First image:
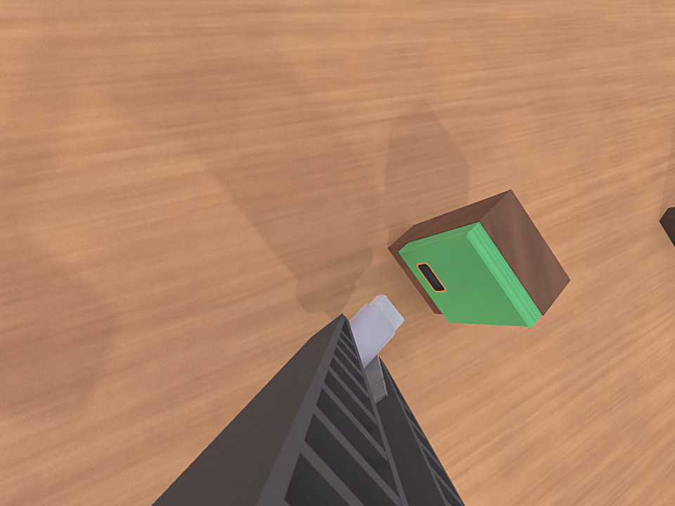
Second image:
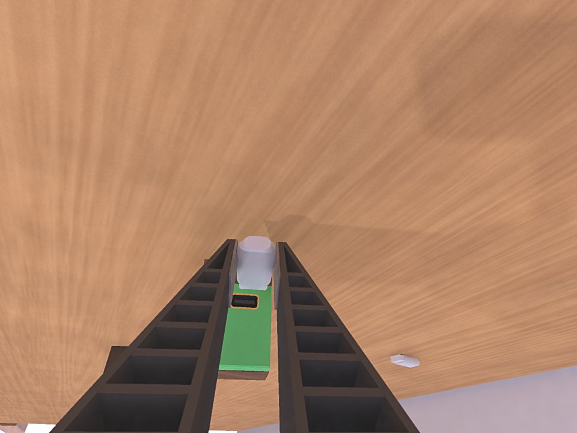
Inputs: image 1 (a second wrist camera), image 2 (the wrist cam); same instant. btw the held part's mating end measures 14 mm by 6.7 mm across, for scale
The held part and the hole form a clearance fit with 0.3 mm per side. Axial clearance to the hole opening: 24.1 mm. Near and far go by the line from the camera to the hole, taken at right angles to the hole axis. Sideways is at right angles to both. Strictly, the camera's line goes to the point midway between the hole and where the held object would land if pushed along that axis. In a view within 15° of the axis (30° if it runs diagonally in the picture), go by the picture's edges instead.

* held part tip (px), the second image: x=253, y=283
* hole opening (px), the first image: x=431, y=277
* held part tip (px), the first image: x=390, y=307
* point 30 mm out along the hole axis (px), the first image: x=385, y=323

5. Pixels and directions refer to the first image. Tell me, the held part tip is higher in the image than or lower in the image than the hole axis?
higher

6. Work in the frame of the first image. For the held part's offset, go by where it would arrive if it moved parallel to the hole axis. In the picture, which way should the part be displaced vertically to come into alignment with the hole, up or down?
Down

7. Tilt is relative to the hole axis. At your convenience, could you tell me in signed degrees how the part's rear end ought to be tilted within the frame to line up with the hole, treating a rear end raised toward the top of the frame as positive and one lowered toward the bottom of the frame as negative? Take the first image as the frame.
+2°

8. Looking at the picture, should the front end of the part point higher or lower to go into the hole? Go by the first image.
lower
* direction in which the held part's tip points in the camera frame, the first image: [0.68, -0.61, 0.40]
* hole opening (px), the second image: x=244, y=301
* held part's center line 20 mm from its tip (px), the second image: x=255, y=265
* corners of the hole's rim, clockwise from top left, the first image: x=416, y=265, x=426, y=263, x=445, y=290, x=435, y=291
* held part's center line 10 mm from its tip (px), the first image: x=375, y=324
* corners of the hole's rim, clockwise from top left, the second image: x=232, y=294, x=257, y=295, x=257, y=308, x=231, y=306
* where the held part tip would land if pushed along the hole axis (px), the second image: x=250, y=302
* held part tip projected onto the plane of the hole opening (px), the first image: x=427, y=271

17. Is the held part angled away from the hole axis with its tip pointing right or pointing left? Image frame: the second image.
right

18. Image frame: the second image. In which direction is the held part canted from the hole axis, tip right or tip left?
right
